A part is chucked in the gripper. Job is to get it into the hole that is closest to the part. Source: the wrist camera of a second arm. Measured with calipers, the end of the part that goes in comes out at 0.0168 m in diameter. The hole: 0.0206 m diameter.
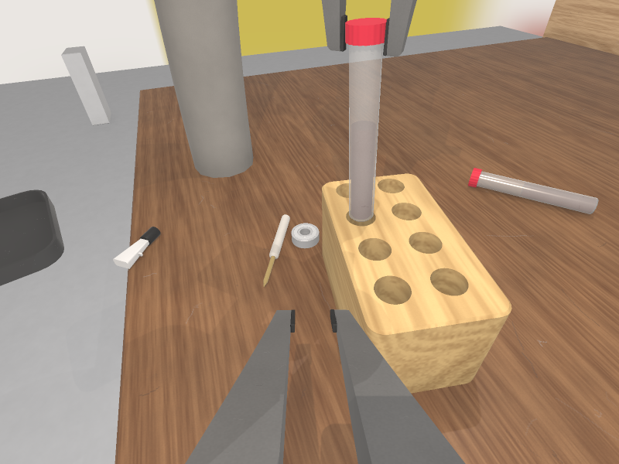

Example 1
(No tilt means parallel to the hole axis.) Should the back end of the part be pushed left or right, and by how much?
Right, 3°
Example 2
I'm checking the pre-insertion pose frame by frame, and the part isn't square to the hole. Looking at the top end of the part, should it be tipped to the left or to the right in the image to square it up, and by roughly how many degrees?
To the right, about 3°
